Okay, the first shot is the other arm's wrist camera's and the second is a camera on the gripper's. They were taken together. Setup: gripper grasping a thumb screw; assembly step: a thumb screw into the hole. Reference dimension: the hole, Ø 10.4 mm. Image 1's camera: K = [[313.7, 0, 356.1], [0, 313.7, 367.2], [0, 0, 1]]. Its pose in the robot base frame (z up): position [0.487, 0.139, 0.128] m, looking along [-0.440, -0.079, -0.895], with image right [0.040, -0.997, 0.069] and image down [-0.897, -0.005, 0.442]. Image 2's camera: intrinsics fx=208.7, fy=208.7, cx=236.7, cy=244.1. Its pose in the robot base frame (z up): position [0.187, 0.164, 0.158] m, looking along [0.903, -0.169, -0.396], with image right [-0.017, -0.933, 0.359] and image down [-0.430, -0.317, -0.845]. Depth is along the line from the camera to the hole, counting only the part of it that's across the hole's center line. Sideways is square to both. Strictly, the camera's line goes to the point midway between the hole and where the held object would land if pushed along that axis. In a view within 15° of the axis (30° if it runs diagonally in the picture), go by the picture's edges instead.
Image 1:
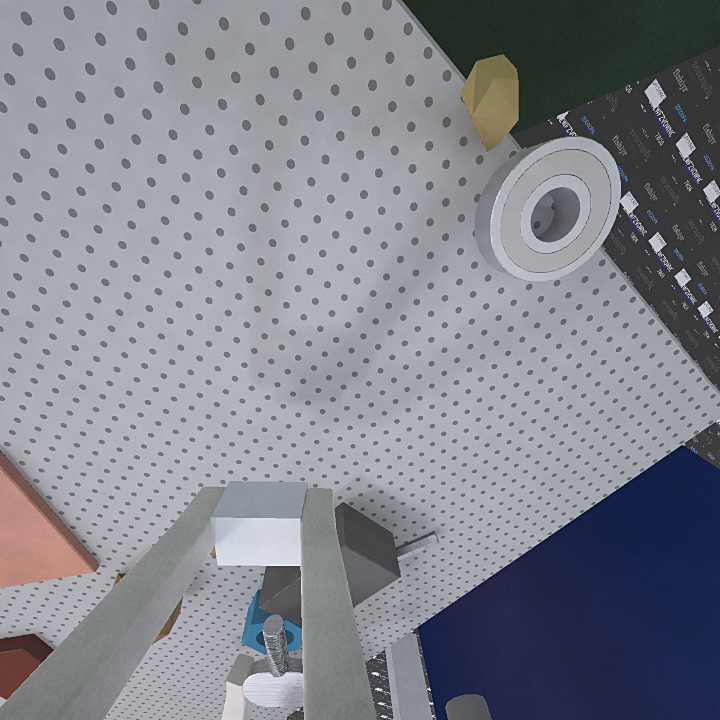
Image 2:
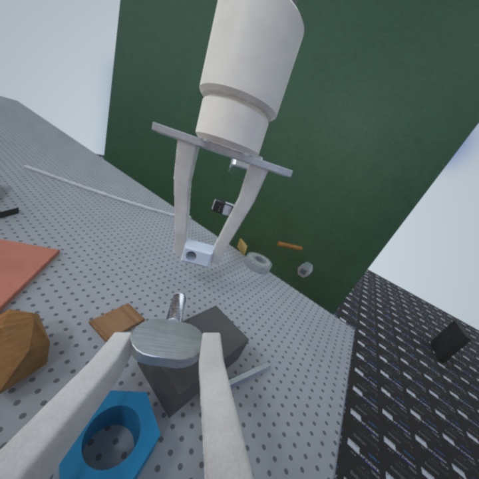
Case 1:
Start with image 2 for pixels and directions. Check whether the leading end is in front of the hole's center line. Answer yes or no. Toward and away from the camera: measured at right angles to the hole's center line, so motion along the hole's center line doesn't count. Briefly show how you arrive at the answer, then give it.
Image 2: leading end at (179, 297), hole at (191, 256)
Image 1: leading end at (273, 624), hole at (252, 547)
Let g be the gap along the axis, d the offset away from image 2's camera, and s the offset to the right in image 2
s ≈ 3.0 mm
In image 2 it looks 32.3 mm out along the axis: 0.41 g + 0.91 d - 0.02 s = 32.3
In image 1 it looks 33.9 mm out along the axis: 0.68 g - 0.71 d + 0.21 s = 33.9
Solving: g = 58.5 mm, d = 9.2 mm
Answer: No
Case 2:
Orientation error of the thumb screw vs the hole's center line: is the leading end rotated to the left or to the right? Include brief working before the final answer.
Leading end at (179, 297)
50 mm back along its center line: (166, 351)
If it were straight, that would be at (160, 351)
The difference has a component of 5.3 px to the right
At about 1.93 px/mm, that's 5.3 / 1.93 = 2.7 mm
Its back end leans asin(2.7 / 50) = 3° that way, so its leading end points to the left
Answer: Left
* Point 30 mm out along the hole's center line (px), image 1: (258, 602)
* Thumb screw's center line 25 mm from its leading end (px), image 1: (278, 659)
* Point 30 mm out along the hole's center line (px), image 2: (186, 269)
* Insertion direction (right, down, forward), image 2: [-0.06, -0.33, 0.94]
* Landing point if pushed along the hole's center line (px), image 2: (191, 264)
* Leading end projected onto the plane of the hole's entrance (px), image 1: (264, 527)
